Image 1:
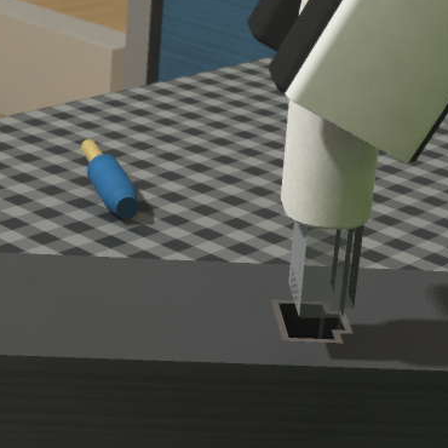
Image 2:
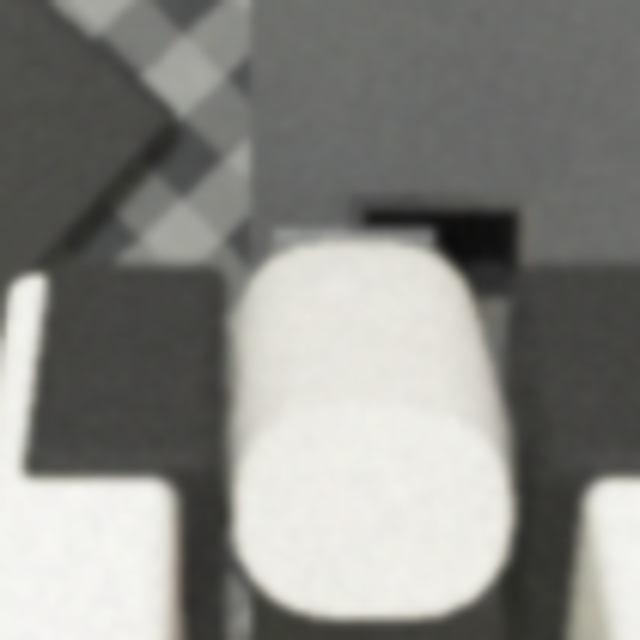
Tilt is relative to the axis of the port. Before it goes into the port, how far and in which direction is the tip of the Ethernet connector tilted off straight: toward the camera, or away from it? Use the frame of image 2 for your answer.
2° away from the camera
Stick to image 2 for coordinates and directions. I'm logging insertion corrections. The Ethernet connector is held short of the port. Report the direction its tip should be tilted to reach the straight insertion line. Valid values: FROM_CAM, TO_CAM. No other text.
TO_CAM
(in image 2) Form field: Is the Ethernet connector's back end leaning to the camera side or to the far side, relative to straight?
The back end leans 2° to the camera side.
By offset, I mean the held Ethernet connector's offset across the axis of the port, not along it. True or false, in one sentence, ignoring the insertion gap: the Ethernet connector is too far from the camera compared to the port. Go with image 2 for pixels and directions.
False, it is not too far from the camera.
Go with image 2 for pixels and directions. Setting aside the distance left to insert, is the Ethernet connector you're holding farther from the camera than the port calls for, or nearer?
Nearer
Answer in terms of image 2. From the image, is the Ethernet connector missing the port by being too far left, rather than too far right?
Yes
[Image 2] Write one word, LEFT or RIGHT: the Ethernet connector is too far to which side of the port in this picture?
LEFT
